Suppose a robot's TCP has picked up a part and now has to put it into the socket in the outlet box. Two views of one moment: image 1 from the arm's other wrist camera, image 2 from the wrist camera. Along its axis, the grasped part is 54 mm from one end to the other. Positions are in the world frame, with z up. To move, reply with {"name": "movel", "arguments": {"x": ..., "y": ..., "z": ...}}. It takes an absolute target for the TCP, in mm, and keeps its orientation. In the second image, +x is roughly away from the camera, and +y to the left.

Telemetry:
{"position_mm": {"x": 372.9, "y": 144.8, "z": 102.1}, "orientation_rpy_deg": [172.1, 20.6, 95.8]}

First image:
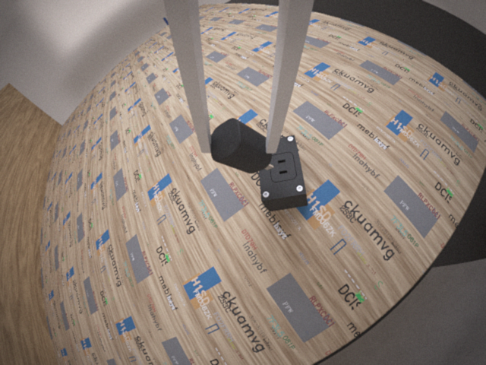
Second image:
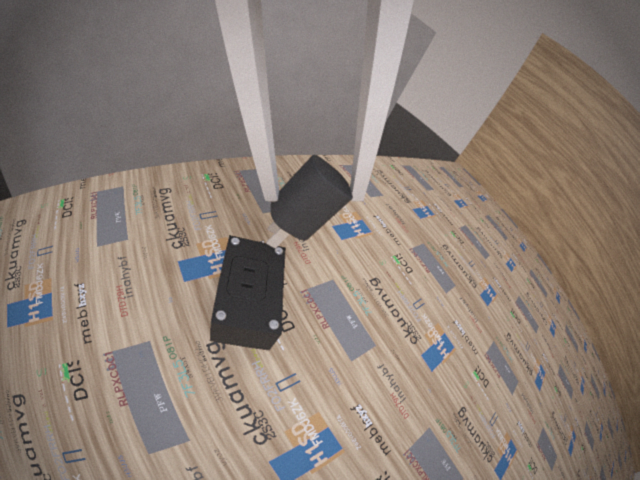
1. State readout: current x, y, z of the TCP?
{"x": 372.9, "y": 144.8, "z": 102.1}
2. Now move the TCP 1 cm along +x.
{"name": "movel", "arguments": {"x": 382.9, "y": 144.8, "z": 102.1}}
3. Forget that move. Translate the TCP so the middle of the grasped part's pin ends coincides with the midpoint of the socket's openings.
{"name": "movel", "arguments": {"x": 361.5, "y": 150.8, "z": 70.7}}
